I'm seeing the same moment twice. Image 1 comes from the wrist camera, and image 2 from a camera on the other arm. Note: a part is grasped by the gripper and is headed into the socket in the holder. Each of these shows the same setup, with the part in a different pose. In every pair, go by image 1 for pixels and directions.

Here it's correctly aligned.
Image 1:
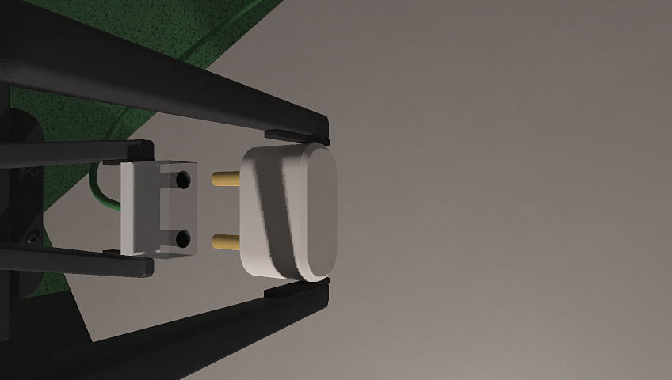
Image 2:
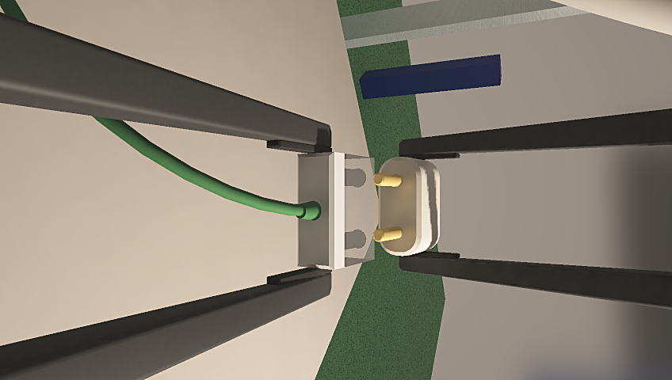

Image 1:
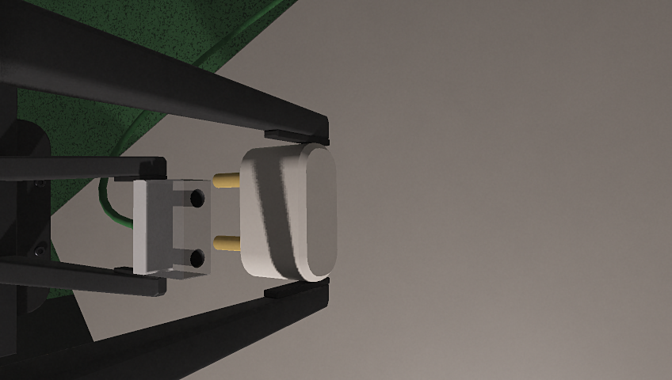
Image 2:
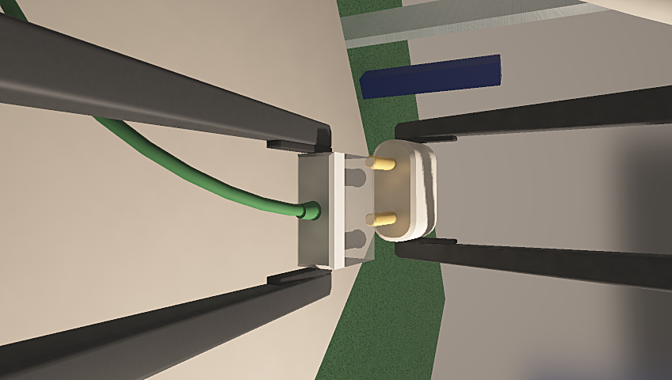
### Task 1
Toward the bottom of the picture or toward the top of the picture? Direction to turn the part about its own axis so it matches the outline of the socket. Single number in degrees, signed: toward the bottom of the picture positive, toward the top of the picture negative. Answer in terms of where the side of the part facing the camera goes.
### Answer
0

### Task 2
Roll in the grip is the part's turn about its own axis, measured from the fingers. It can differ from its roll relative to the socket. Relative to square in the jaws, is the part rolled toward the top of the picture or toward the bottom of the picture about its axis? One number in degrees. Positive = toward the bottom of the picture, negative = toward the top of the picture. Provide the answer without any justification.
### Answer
0

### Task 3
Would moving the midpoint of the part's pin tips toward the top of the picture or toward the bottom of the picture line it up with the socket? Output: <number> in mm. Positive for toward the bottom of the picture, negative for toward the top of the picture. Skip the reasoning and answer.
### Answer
5.5
